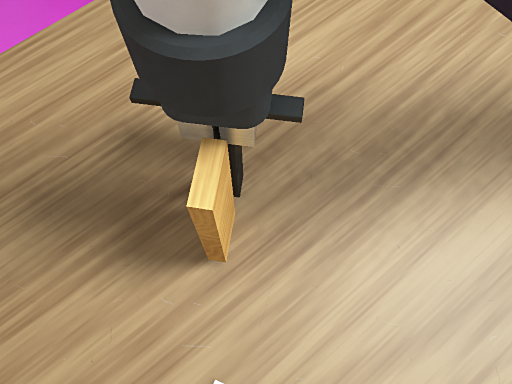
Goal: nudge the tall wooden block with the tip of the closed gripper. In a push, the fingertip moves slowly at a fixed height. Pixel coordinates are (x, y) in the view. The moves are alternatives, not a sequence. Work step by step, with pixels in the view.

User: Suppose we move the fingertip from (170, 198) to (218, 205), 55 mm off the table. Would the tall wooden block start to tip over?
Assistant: Center of mass: (216, 210)
The push is 55 mm up, and the edge of the base is 7 mm past the center of mass.
Tipping takes table friction over about 0.1, and most tables have more.
Answer: Yes

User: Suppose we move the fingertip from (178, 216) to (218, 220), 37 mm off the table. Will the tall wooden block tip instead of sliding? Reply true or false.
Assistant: Center of mass: (216, 210)
The push is 37 mm up, and the edge of the base is 7 mm past the center of mass.
Tipping takes table friction over about 0.2, and most tables have more.
Answer: true
